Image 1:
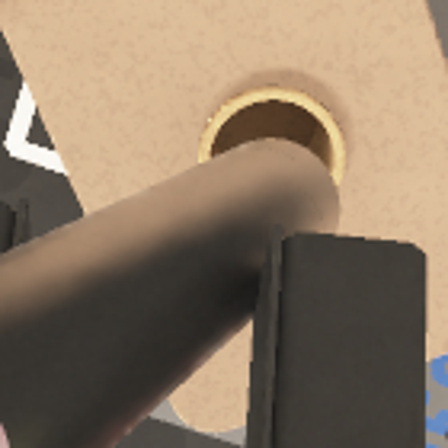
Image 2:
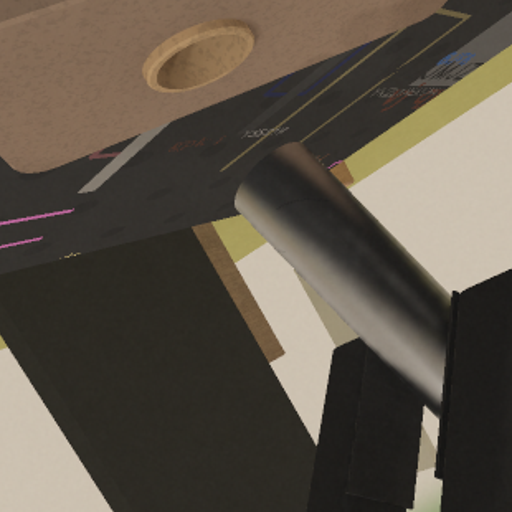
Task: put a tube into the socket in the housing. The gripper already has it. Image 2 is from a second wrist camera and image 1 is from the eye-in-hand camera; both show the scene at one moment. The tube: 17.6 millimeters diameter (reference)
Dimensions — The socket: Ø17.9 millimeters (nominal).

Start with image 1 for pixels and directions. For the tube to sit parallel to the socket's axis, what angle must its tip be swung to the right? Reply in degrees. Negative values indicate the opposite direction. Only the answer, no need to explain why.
-16
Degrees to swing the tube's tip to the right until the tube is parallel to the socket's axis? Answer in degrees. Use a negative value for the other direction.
-16
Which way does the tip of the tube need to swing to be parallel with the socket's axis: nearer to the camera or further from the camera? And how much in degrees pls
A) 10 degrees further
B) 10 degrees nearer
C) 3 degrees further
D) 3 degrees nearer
B
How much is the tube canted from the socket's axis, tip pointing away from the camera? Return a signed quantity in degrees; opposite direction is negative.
10
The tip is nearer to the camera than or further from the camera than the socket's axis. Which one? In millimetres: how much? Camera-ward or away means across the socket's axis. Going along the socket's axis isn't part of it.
Nearer, 0.6 mm
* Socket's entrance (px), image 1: [271, 161]
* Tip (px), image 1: [271, 208]
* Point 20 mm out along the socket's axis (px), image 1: [279, 202]
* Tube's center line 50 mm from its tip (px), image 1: [128, 302]
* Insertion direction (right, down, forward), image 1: [0.02, -0.38, 0.92]
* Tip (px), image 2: [272, 178]
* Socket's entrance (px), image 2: [203, 63]
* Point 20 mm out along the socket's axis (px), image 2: [258, 163]
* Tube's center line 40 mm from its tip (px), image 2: [420, 331]
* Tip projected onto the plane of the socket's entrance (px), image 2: [206, 59]
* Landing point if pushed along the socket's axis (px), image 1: [263, 159]
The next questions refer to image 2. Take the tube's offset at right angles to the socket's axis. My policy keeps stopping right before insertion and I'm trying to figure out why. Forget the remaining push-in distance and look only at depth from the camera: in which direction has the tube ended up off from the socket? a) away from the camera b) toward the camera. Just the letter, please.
b
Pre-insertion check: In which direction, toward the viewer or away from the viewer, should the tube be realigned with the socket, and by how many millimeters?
Away from the viewer, 0.8 mm
